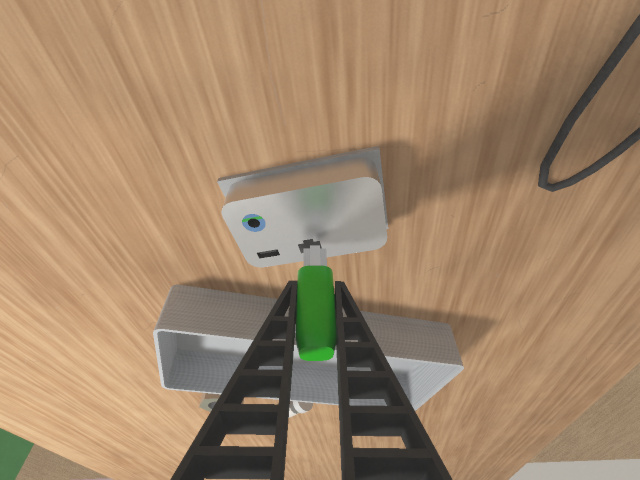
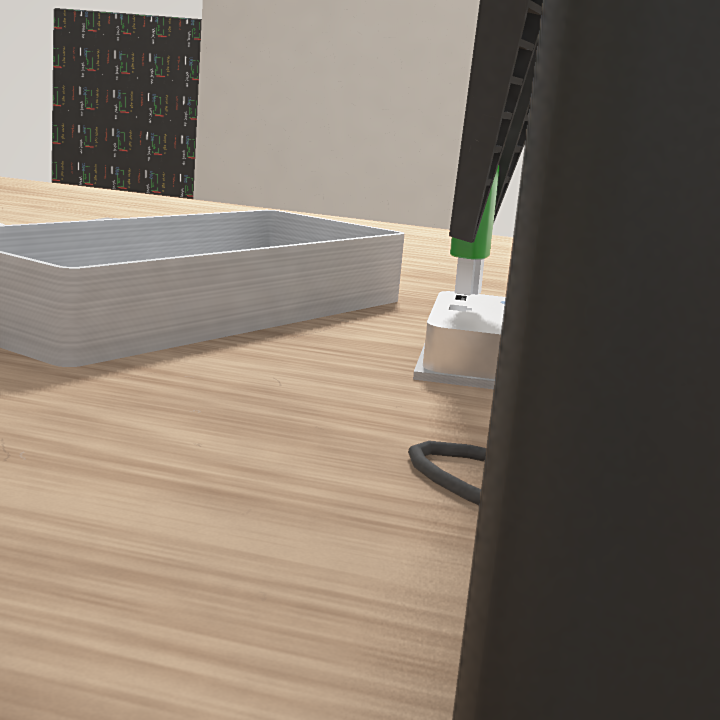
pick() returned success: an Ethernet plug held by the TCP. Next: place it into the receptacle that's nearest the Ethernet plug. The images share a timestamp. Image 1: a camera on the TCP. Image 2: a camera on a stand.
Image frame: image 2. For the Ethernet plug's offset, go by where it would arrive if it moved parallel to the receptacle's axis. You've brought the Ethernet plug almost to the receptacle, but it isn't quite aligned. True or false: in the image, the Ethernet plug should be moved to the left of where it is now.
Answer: True
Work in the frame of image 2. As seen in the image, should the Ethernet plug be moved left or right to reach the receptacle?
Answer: Left
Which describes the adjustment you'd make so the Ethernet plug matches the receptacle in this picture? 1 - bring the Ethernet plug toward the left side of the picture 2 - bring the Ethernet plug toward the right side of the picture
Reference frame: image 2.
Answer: 1
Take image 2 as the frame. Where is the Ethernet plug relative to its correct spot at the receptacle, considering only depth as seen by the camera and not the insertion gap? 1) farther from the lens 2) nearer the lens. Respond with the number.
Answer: 2
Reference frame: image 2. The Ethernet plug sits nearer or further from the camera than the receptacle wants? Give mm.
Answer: Nearer, 3 mm.
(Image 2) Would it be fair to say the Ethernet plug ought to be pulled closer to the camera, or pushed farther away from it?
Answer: pushed
